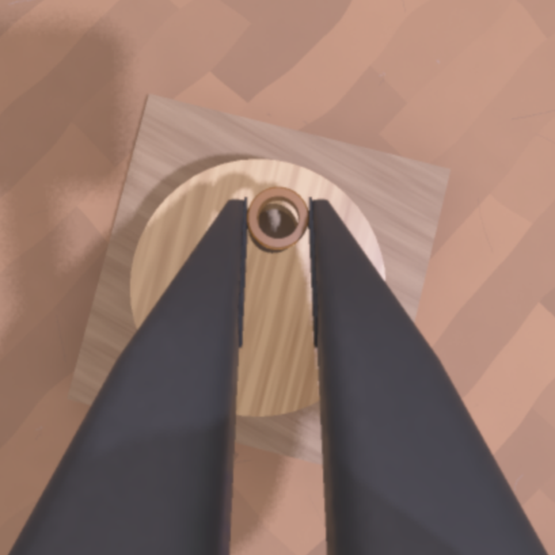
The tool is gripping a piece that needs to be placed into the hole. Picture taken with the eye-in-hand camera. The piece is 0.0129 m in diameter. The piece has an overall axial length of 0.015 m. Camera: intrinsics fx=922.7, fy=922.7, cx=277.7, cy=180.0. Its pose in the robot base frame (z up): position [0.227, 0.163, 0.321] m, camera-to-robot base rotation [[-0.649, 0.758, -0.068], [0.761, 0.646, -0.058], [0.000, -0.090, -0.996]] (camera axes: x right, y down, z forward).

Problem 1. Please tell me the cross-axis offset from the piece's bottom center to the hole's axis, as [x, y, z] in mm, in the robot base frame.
[0.9, -1.0, 0.0]

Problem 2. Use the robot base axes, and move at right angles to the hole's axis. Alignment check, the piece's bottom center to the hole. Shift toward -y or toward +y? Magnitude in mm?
1.0 mm -y

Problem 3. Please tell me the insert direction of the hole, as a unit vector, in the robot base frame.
[0.00, 0.00, -1.00]

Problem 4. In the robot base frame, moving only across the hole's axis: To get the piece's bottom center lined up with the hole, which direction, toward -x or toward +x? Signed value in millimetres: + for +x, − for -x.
0.9

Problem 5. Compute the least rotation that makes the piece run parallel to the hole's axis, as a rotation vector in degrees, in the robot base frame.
[0, 0, 0]
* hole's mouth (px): (273, 228)
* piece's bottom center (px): (278, 220)
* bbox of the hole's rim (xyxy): [248, 203, 298, 253]
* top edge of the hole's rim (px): (273, 203)
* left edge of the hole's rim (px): (248, 228)
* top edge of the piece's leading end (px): (278, 192)
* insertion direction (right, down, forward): [0.00, 0.09, 1.00]
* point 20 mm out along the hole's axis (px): (272, 225)
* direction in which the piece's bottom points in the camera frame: [0.00, 0.09, 1.00]

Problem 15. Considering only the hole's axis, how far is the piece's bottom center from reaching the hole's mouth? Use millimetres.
Can't tell exactly from nearly end-on: probably 34 to 59 mm. A look from the side would help.
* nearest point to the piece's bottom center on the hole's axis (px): (272, 221)
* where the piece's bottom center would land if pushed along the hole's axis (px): (278, 228)
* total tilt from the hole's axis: 0°
